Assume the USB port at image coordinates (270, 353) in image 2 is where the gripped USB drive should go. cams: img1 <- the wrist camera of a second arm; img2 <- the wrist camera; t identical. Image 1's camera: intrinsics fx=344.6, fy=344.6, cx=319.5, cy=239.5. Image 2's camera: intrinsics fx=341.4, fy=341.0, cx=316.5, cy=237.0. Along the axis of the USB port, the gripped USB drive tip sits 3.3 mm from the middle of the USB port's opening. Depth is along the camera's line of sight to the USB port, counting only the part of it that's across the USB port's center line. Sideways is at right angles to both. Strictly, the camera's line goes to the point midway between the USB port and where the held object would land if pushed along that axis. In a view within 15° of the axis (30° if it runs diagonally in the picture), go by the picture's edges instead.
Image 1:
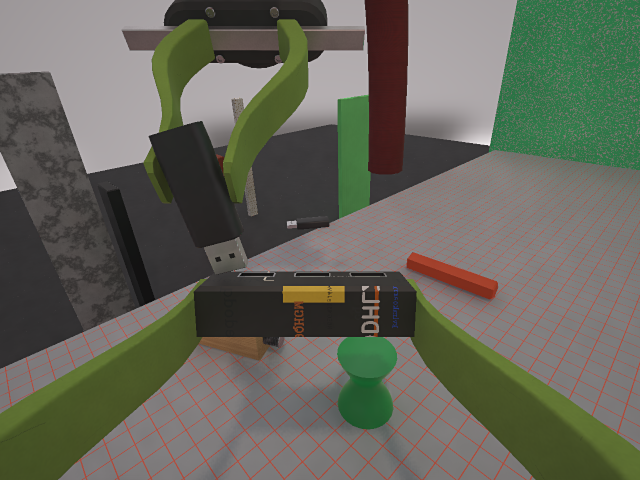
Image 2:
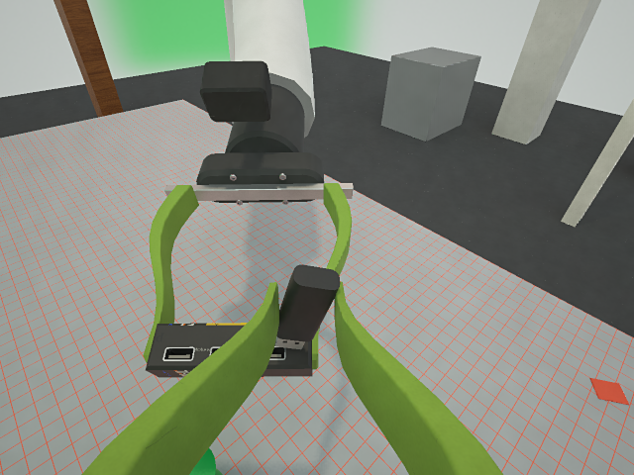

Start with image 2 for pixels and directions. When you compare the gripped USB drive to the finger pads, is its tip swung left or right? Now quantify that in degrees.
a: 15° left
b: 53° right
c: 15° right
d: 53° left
a
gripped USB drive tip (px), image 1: [232, 268]
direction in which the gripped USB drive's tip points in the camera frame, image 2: [-0.25, 0.68, 0.69]
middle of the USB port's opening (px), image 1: [256, 274]

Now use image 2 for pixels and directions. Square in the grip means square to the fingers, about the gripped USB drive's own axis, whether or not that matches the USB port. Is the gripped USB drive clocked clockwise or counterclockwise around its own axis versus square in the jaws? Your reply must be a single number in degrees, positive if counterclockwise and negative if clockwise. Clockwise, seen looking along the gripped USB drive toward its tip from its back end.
0
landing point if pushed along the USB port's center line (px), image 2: [289, 345]
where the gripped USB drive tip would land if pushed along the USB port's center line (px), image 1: [232, 277]
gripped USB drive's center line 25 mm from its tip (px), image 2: [300, 315]

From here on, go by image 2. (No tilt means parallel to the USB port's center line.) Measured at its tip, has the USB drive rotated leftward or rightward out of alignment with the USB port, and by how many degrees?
Leftward, 18°

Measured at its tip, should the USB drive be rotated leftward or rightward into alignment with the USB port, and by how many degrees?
Rightward, 18°
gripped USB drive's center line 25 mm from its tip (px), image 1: [206, 204]

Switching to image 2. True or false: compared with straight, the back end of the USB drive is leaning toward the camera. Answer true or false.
false
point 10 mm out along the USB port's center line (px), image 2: [267, 347]

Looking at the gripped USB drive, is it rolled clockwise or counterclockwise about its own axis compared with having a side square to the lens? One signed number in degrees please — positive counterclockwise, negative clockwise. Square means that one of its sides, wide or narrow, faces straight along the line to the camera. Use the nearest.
19
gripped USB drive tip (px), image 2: [288, 343]
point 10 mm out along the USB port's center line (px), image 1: [256, 248]
